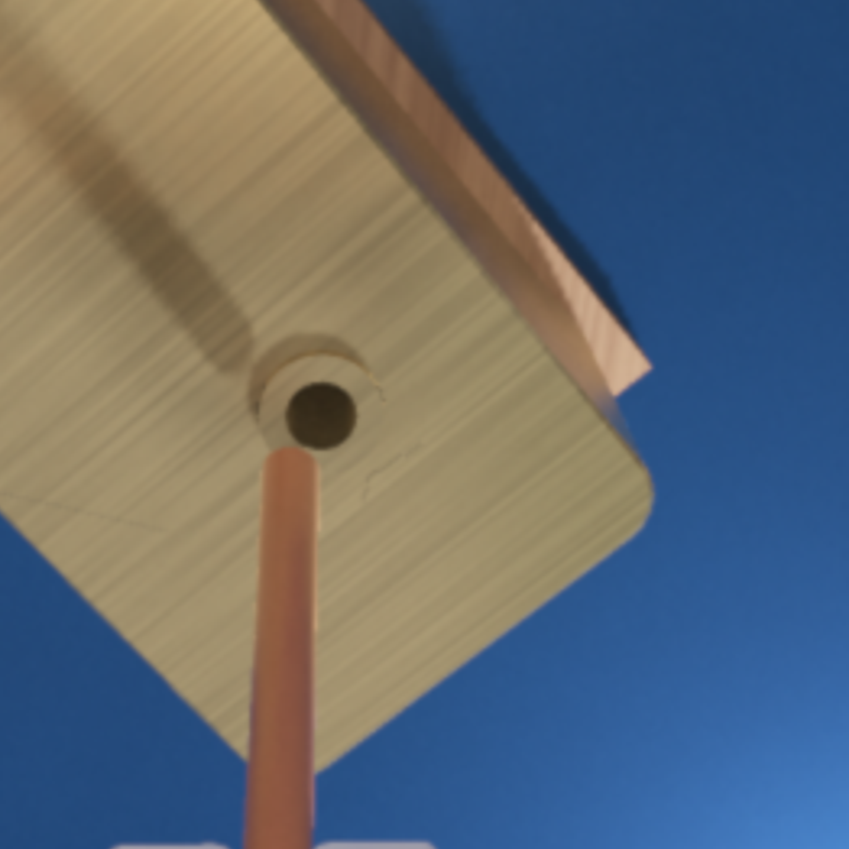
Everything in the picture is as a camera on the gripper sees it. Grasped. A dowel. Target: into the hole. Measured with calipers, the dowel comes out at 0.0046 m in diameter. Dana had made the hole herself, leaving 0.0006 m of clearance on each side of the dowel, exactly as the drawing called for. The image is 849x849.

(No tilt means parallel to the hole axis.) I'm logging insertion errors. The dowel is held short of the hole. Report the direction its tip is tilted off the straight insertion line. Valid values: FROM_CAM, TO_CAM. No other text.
TO_CAM
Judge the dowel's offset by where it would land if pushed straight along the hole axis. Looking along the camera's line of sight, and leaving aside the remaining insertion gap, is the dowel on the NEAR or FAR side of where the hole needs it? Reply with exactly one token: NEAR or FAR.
FAR
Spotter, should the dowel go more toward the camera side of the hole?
Yes
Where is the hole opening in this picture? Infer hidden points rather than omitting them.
[321, 416]
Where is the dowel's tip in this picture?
[290, 470]
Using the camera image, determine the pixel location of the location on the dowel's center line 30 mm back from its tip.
[282, 727]
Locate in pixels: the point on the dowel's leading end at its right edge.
[319, 469]
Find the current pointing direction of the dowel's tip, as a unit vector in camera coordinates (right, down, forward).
[0.02, -0.69, 0.72]
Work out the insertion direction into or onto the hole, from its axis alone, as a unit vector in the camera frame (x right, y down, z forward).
[-0.01, -0.47, 0.88]
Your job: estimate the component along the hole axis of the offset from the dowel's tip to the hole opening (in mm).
5.2 mm
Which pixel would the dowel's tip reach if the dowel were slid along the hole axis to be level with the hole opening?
[289, 448]
